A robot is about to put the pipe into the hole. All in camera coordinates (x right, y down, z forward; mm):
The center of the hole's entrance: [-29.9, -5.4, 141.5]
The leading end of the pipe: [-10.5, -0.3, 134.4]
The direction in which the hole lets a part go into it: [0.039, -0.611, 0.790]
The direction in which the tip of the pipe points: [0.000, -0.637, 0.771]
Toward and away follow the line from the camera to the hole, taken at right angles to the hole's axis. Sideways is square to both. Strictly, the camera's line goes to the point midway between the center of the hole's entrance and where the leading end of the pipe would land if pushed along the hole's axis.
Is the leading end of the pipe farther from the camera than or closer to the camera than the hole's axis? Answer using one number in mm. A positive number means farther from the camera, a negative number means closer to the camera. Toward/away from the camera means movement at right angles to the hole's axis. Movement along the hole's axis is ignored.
-6.0
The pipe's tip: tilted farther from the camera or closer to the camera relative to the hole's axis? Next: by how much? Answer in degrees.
Closer, 1°
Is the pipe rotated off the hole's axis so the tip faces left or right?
Left
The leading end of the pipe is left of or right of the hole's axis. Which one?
Right
